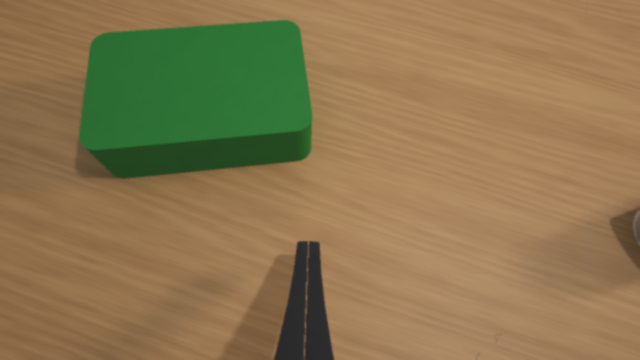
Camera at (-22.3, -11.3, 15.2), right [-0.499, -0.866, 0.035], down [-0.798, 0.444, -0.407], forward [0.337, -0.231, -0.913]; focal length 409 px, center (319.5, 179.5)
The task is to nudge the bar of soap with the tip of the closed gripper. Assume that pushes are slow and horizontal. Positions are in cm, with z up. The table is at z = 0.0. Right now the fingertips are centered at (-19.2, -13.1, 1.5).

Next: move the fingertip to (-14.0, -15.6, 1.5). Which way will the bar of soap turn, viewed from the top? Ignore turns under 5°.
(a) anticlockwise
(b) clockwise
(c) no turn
a
